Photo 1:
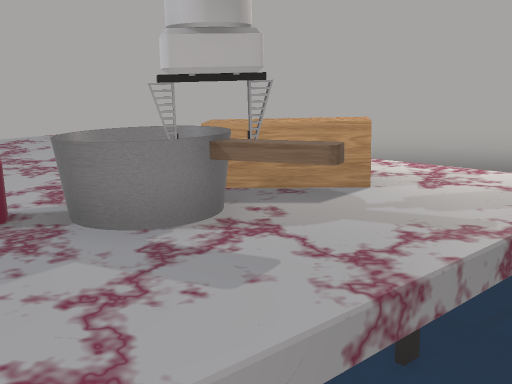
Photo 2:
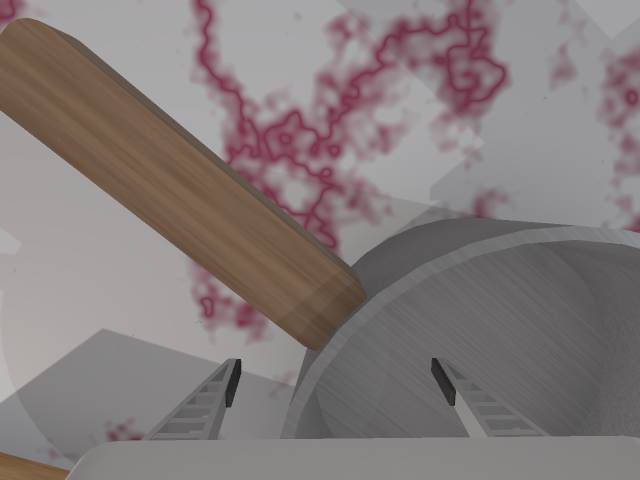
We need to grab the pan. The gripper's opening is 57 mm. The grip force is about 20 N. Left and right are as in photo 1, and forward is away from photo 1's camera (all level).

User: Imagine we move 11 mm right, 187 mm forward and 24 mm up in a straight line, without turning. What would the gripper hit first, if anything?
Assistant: The pan
